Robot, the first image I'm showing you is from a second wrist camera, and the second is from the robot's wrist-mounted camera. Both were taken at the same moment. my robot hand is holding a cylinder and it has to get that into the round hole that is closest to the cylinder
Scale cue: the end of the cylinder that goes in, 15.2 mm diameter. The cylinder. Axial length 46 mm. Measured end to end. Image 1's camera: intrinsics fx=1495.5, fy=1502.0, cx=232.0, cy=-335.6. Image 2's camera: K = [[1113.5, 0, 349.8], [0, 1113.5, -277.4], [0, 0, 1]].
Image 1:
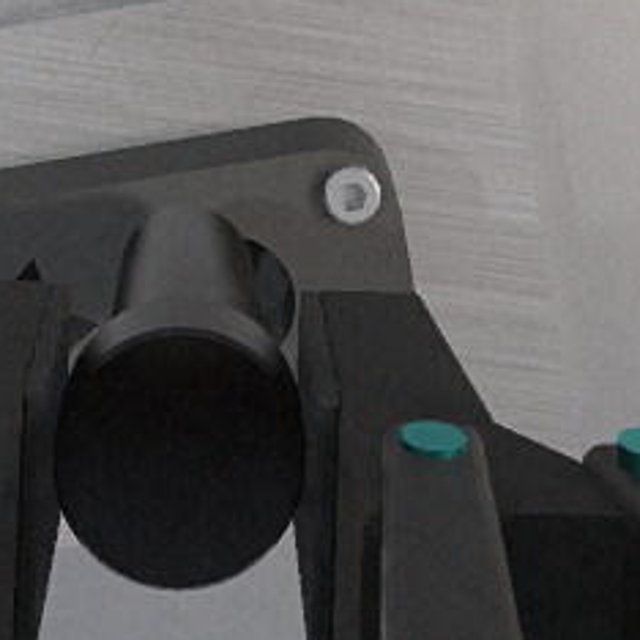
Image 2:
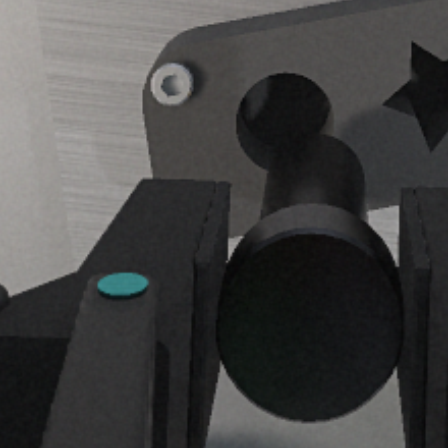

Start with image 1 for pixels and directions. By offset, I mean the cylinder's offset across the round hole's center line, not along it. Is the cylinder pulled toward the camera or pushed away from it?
pulled
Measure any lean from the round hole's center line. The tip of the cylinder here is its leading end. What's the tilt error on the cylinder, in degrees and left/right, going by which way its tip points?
2° left
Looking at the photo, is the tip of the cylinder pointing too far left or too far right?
It's pointing too far left.
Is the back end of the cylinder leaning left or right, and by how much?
Right, 2°
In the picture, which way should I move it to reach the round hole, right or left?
right
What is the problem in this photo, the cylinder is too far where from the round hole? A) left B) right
A
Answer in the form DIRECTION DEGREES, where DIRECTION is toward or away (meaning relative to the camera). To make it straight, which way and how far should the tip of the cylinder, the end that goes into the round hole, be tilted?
toward 2
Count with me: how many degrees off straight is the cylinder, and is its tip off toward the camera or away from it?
2 degrees, away from the camera.
